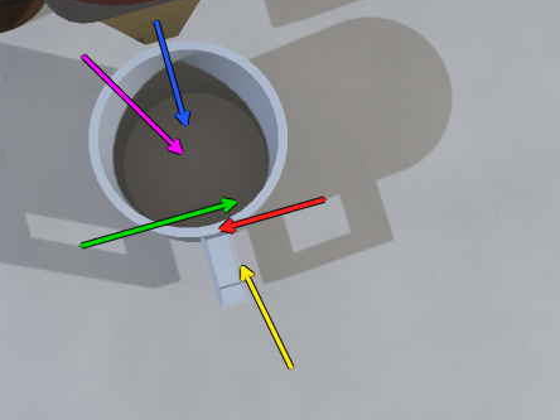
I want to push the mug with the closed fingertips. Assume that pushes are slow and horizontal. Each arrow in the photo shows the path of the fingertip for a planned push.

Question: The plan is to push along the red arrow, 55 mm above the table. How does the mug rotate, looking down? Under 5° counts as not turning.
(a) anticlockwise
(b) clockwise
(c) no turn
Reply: b
